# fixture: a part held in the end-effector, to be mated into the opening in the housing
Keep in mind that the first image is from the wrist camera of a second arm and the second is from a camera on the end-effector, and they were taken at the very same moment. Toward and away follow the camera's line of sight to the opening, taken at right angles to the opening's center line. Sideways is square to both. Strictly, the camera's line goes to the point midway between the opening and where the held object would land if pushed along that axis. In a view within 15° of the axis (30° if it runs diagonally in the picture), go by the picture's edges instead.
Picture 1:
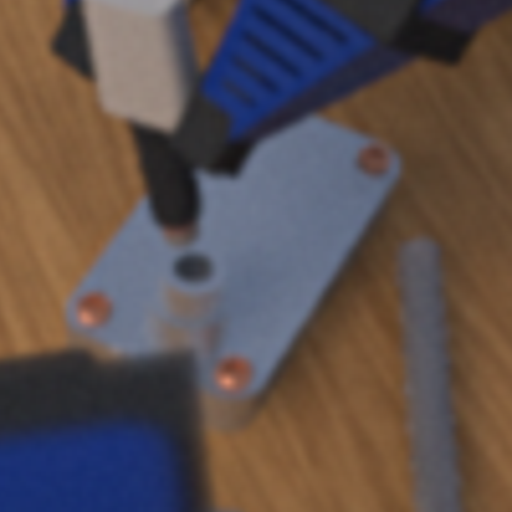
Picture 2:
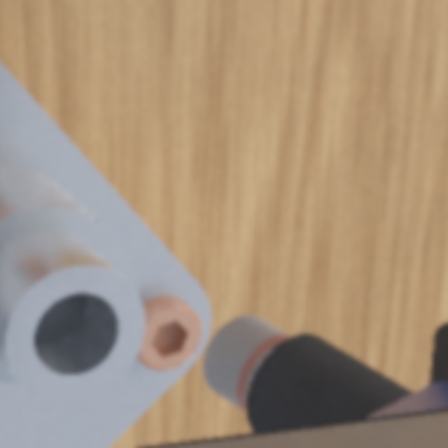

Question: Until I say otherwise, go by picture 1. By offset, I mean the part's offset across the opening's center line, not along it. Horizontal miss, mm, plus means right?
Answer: -2.7 mm
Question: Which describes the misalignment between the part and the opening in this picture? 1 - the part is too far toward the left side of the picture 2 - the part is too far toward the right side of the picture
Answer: 1
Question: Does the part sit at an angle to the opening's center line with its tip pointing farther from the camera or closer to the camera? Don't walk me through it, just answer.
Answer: Farther
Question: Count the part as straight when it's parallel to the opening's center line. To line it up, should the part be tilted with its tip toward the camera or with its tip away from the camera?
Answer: Tilt it 4° with its tip toward the camera.
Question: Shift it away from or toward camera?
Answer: Away
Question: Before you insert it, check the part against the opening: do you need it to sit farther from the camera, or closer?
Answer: Farther
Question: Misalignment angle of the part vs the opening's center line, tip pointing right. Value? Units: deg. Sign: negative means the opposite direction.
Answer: 12
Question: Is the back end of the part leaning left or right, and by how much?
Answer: Left, 12°
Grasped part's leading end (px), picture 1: [182, 233]
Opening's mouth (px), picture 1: [193, 268]
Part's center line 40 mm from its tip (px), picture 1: [142, 46]
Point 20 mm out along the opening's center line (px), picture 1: [203, 184]
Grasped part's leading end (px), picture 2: [235, 354]
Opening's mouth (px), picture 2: [77, 334]
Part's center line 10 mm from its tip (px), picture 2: [330, 412]
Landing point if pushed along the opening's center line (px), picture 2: [141, 269]
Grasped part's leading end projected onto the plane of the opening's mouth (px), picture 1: [175, 296]
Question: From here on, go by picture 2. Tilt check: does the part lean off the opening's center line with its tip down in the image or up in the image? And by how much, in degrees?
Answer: Down, 8°
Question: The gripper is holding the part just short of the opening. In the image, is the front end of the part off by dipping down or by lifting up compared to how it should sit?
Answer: down
